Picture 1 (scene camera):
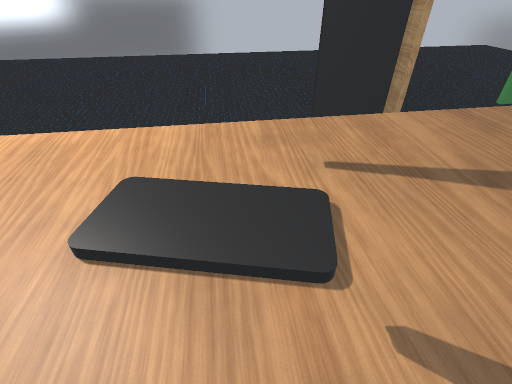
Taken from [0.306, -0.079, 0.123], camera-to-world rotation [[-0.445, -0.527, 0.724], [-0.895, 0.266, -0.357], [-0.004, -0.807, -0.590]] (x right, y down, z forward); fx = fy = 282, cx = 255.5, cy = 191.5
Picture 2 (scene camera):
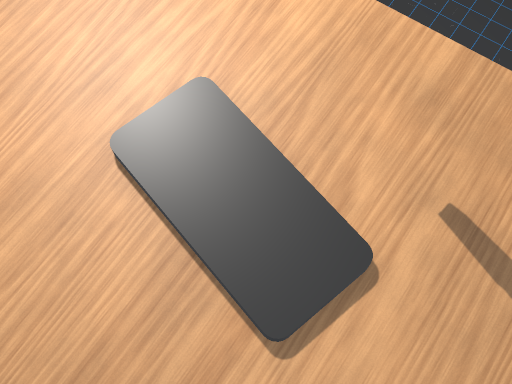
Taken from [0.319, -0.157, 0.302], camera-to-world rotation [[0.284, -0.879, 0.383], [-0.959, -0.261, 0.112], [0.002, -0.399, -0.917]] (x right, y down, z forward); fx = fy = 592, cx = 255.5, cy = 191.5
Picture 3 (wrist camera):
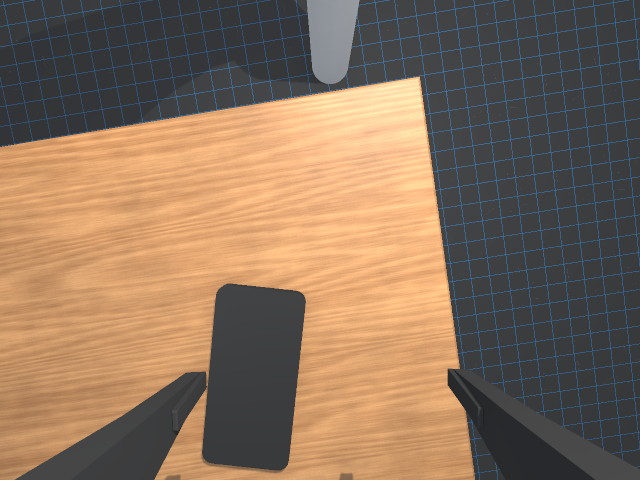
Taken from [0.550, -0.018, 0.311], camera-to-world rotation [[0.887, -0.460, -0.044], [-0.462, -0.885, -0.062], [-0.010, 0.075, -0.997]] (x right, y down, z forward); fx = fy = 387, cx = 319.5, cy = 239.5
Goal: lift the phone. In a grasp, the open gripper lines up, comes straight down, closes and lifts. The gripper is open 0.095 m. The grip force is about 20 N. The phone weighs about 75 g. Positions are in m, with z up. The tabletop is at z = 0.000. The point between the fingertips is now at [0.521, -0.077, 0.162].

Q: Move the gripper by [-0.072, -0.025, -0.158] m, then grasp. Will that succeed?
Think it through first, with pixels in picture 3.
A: Open fingertips: [203, 361] and [319, 359]
Their height above the table: 0.004 m
Way in: clear.
The fingers overlap it by 0.005 m from their tips.
Width at the pads: 0.072 m
Once gripped, the pads press on it about 10° from head-on.
Weight: about 75 g
Center of mass: [253, 377], 0.014 m horizontally from the middle of where it's gripped
The pads can hold that.
Answer: Yes.

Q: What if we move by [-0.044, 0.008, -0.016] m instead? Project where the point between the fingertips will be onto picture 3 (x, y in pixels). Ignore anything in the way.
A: [229, 390]

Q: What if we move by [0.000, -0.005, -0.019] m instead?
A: [331, 369]

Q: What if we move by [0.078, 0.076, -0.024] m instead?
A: [403, 124]

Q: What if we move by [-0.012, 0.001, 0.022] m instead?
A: [294, 418]

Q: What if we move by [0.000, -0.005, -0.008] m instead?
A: [331, 379]

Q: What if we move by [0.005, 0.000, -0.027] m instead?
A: [336, 347]

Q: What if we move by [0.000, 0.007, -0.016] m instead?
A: [319, 348]

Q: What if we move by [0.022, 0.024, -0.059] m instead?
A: [342, 274]
